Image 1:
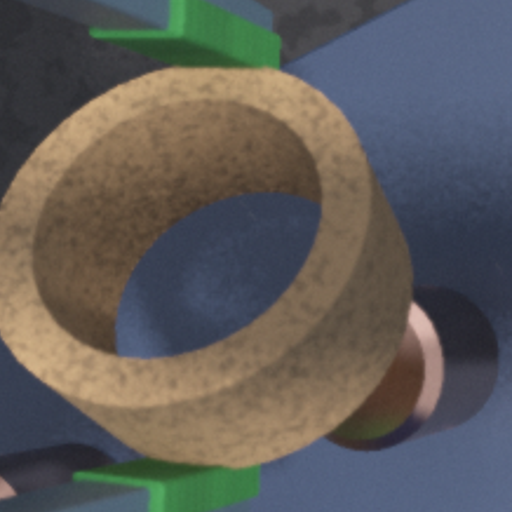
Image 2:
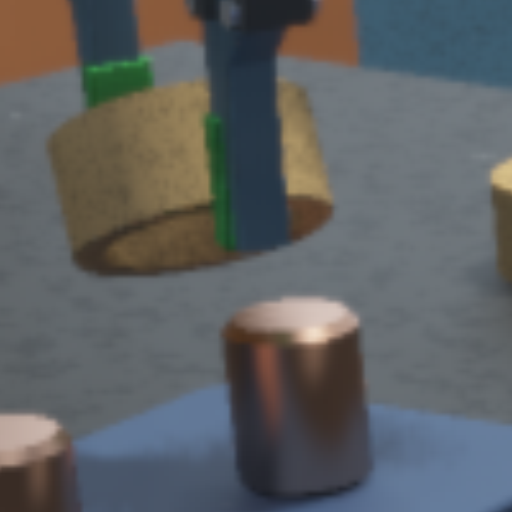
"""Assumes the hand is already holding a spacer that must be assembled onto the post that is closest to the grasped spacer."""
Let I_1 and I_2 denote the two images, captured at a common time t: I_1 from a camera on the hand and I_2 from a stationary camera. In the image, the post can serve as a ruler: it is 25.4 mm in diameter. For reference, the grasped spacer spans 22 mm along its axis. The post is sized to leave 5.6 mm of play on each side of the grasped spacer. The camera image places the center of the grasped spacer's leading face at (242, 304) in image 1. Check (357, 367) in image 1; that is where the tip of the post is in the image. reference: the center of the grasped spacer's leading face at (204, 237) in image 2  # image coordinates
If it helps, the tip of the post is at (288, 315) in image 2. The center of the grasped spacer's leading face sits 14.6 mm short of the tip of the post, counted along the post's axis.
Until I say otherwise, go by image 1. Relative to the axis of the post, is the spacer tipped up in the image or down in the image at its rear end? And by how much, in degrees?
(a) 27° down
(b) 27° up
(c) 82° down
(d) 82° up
b
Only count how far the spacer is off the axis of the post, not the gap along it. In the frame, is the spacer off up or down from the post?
up
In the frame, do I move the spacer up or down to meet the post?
down
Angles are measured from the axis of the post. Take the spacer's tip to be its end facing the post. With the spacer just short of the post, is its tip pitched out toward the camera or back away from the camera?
Back away from the camera
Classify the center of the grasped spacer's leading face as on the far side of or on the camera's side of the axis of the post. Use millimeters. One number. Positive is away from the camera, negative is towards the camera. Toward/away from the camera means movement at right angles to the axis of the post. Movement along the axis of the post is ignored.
10.0
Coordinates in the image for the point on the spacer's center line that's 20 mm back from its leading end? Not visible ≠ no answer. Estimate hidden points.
(181, 228)
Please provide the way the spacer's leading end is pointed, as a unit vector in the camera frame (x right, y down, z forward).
[0.14, 0.42, 0.90]
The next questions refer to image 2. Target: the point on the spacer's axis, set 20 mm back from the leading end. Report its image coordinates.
(179, 130)
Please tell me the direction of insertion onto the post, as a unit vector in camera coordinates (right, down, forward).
[0.04, 0.89, 0.46]
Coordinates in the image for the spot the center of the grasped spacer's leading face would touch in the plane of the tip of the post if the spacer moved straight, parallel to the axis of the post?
(213, 316)
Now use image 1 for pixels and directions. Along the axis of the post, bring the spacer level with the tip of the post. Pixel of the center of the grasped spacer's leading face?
(292, 304)
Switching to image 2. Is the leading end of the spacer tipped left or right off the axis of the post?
right
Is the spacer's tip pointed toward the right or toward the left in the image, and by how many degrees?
Toward the right, 7°
